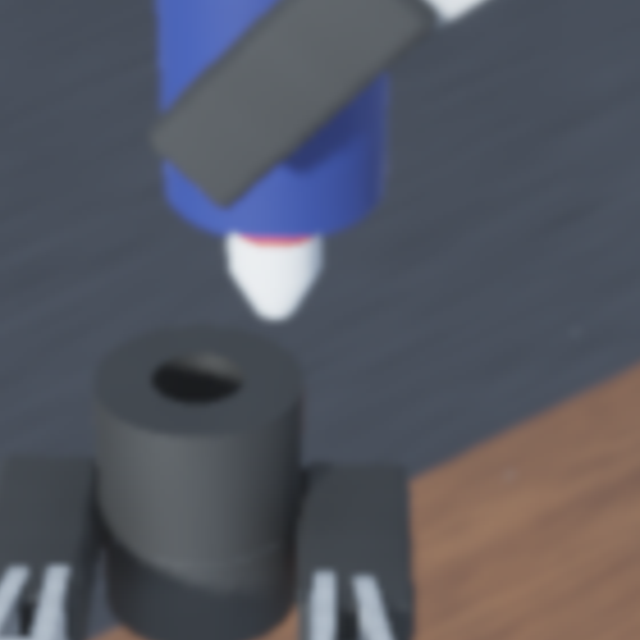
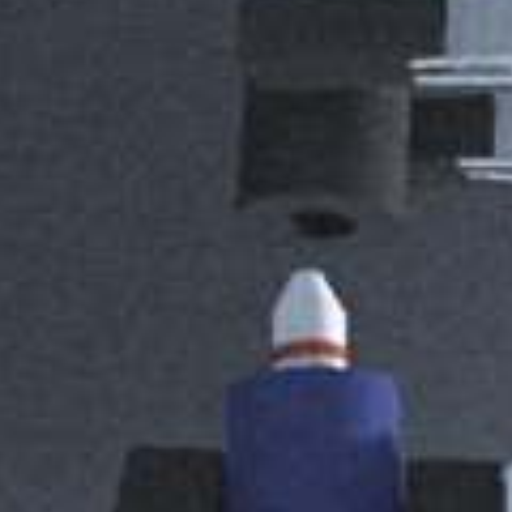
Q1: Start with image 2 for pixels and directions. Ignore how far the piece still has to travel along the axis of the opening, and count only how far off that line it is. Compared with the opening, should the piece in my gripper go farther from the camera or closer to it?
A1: It should go farther from the camera.

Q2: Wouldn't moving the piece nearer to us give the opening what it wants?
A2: No

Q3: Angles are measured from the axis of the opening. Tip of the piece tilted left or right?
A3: Left

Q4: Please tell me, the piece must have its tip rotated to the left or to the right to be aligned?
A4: To the right.

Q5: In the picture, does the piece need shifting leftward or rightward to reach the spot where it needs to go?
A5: It needs shifting rightward.
